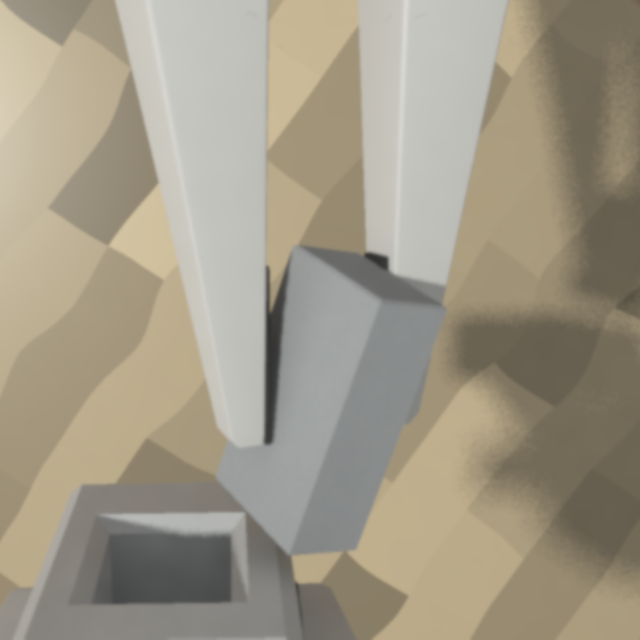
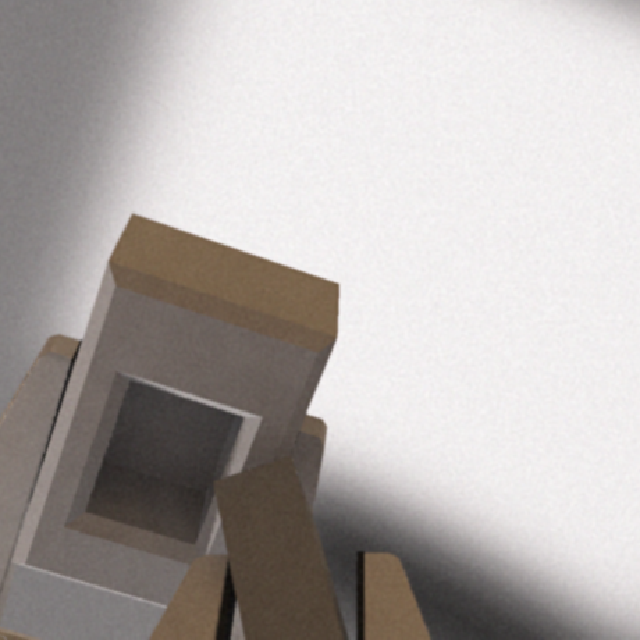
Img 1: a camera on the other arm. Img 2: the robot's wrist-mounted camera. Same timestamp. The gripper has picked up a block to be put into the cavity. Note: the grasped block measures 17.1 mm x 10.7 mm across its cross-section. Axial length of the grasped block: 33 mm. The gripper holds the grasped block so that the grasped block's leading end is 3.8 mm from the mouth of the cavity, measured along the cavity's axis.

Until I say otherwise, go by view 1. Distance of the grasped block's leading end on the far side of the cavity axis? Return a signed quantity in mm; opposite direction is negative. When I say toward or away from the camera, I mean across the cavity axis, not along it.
+2.5
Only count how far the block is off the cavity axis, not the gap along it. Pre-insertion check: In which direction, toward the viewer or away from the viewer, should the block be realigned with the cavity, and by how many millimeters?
Toward the viewer, 2.5 mm
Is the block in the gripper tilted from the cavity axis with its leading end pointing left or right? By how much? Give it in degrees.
18 degrees left
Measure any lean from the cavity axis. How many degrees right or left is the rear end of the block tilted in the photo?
18° right.
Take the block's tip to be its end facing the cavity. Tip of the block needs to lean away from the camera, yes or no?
No
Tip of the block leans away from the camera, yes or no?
Yes
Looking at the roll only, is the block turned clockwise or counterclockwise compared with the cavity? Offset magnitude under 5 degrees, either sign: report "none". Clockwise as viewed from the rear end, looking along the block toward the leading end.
Counterclockwise
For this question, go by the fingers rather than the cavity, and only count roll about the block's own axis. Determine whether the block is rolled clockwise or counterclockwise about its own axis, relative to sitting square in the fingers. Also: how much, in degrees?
11 degrees counterclockwise
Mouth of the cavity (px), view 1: (165,554)
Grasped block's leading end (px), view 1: (283,514)
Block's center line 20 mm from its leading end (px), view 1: (333,373)
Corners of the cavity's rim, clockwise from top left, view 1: (109,519), (230,518), (231,594), (87,596)
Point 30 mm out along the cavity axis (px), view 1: (158,318)
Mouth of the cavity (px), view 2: (161,473)
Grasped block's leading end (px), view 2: (267,507)
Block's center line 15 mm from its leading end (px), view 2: (289,597)
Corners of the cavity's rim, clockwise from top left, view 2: (126,387), (243,424), (193,554), (81,520)
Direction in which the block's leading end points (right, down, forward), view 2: [-0.25, -0.56, 0.79]
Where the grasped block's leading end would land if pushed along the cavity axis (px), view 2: (269,490)
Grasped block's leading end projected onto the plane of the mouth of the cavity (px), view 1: (283,543)
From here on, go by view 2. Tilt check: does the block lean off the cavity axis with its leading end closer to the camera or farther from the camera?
Closer
